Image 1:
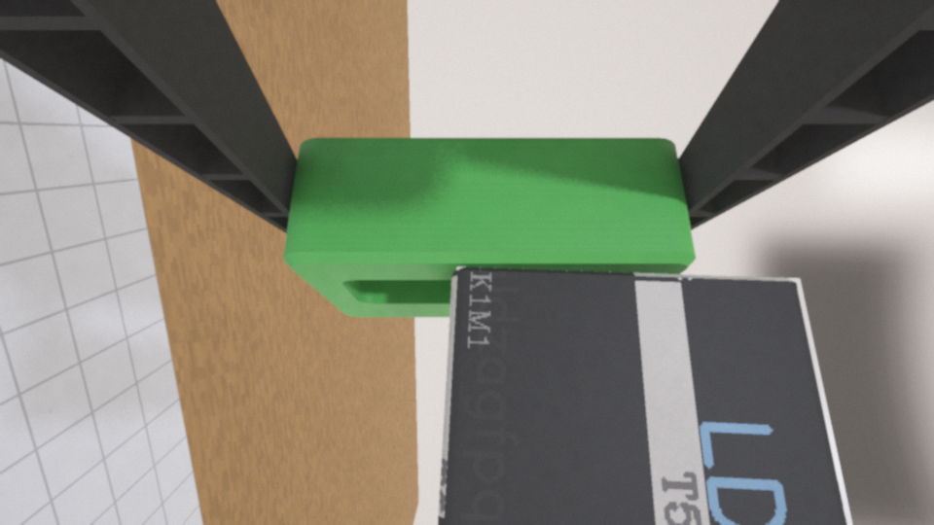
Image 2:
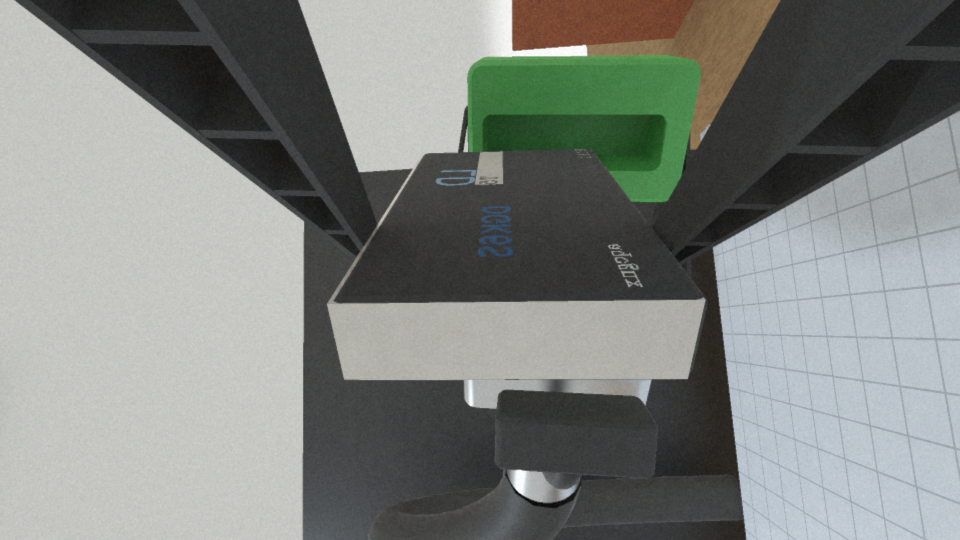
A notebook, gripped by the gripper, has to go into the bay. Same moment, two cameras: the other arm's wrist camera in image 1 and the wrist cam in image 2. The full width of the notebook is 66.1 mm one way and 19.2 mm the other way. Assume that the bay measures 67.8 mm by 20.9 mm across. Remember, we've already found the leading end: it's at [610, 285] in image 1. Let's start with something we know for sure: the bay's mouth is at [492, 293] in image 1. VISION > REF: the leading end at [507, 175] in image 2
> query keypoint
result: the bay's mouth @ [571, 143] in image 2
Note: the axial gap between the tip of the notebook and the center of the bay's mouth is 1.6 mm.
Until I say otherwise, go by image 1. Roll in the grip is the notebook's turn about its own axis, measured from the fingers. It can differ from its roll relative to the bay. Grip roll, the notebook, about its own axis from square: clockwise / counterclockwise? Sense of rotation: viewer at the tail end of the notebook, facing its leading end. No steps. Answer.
Counterclockwise

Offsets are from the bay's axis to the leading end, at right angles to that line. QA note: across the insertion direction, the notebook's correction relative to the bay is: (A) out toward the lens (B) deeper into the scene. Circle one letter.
B

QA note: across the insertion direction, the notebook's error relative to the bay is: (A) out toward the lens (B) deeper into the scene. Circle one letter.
A

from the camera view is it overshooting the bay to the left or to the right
to the right

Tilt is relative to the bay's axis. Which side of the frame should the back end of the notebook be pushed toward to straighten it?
Right

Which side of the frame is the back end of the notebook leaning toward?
Left

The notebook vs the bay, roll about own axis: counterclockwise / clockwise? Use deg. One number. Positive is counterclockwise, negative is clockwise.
2

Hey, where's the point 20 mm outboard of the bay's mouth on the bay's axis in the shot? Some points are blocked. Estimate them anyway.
[494, 379]

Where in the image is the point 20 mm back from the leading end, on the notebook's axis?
[617, 383]

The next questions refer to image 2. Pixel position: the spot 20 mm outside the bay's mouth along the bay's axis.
[577, 156]

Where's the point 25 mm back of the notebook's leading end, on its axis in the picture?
[508, 195]

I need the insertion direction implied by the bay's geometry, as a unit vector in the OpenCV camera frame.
[0.08, -0.46, 0.88]

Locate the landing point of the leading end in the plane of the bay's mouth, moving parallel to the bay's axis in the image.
[507, 173]

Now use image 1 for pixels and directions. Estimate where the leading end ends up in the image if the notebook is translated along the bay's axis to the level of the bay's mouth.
[609, 277]

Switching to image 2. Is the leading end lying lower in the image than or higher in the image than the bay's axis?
Lower
